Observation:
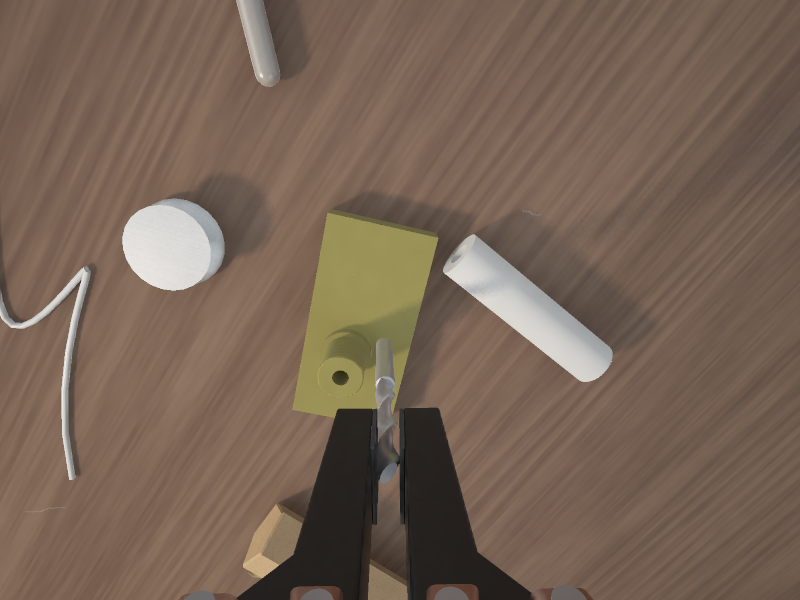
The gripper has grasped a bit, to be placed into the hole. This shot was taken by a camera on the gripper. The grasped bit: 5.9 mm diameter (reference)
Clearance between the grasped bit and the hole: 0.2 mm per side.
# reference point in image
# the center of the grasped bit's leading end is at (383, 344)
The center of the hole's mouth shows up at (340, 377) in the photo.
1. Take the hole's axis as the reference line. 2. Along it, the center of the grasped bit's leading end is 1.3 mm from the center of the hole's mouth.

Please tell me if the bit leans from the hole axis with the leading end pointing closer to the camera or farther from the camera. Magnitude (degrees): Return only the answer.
2 degrees farther

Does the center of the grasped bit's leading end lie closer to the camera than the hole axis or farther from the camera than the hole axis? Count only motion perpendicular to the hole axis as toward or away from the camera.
closer

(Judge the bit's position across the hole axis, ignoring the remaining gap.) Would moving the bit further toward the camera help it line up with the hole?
No

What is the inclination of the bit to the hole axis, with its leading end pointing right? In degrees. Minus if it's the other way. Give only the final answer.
-2
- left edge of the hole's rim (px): (332, 376)
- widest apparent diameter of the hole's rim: 17 px
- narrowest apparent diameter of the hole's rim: 15 px
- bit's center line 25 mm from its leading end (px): (385, 374)
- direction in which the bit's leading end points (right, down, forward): [-0.05, -0.29, 0.96]
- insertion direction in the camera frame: [-0.01, -0.32, 0.95]
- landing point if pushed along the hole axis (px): (383, 343)
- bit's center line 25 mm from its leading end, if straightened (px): (382, 377)
